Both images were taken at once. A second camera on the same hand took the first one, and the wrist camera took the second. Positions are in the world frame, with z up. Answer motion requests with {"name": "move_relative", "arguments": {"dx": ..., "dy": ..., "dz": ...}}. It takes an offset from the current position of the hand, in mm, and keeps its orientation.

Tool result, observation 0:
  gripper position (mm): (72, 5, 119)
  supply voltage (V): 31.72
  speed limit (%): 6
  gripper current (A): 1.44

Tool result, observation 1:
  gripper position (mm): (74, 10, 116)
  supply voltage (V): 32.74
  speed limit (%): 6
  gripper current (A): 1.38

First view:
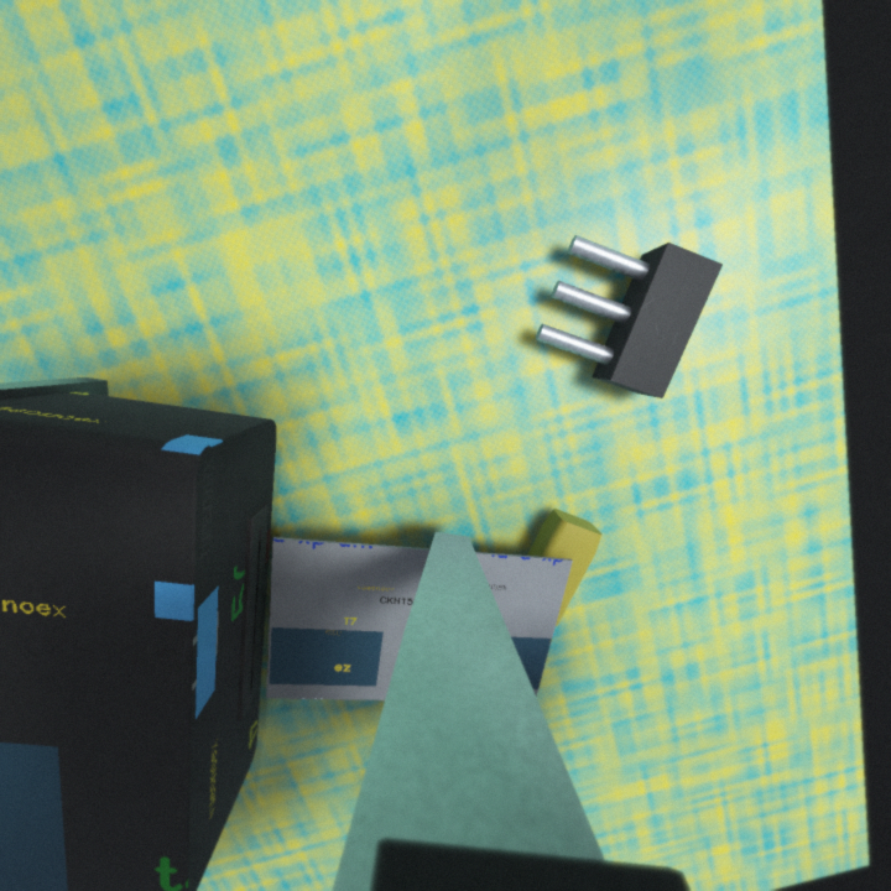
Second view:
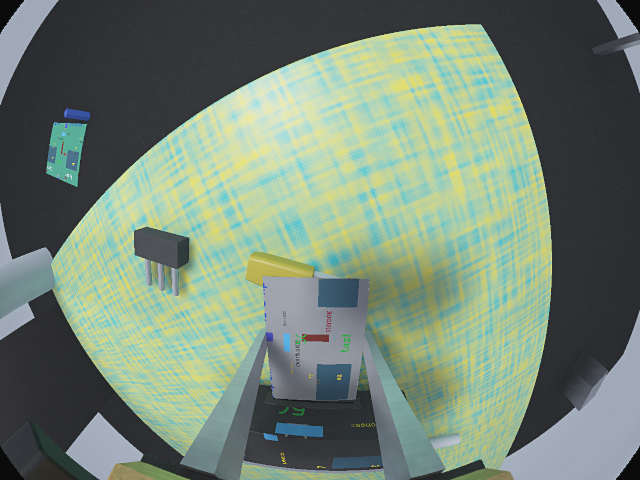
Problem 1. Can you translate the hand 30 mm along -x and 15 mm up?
{"name": "move_relative", "arguments": {"dx": -30, "dy": 0, "dz": 15}}
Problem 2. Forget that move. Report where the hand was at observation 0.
(72, 5, 119)
